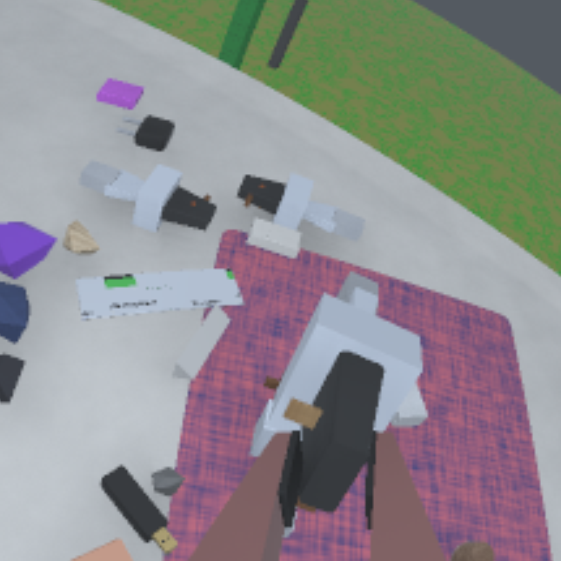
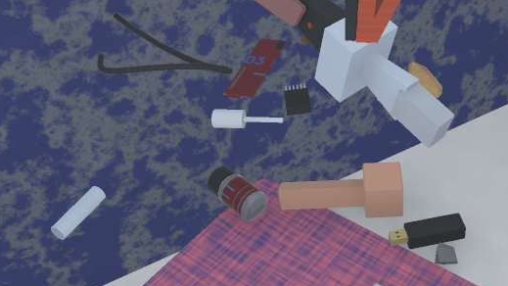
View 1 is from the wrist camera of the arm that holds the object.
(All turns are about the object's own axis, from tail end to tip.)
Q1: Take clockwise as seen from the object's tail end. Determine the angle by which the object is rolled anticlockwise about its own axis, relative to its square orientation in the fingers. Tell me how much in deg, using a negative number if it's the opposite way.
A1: -28
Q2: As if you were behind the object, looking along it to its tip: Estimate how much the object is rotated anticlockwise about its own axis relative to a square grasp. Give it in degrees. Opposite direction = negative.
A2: -28
